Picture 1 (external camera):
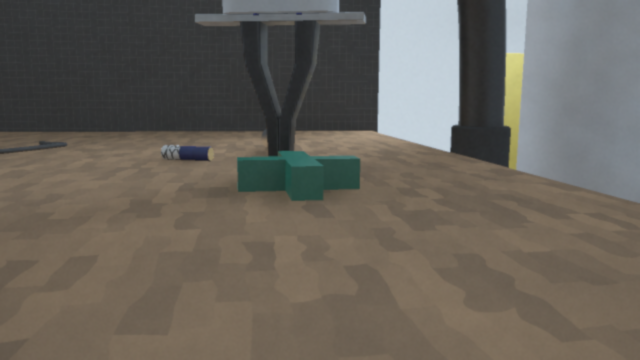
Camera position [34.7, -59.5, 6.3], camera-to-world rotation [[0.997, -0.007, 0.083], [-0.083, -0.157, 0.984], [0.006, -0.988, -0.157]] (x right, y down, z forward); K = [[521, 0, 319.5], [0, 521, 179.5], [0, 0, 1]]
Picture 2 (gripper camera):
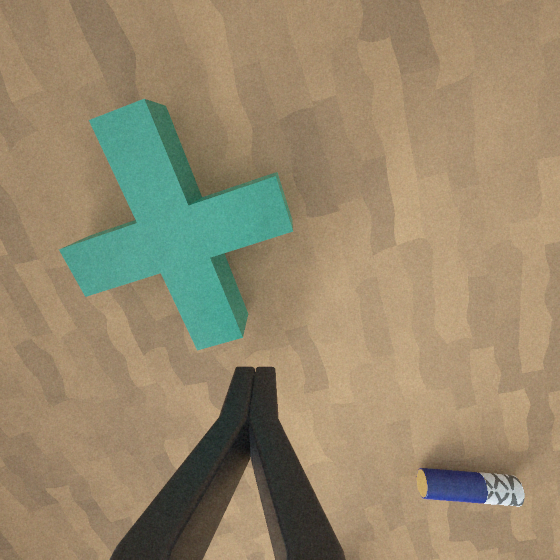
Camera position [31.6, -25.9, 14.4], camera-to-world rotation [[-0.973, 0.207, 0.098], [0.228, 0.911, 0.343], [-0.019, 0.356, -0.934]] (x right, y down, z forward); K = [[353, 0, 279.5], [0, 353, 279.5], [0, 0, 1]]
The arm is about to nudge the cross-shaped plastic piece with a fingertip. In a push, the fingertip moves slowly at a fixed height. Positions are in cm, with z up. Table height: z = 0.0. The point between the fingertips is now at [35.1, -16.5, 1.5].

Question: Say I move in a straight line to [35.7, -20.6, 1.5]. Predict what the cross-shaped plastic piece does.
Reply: It slides along with almost no turn.

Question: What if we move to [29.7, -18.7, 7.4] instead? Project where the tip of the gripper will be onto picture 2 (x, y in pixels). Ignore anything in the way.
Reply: [425, 430]

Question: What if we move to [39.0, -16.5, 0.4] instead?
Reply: [180, 386]
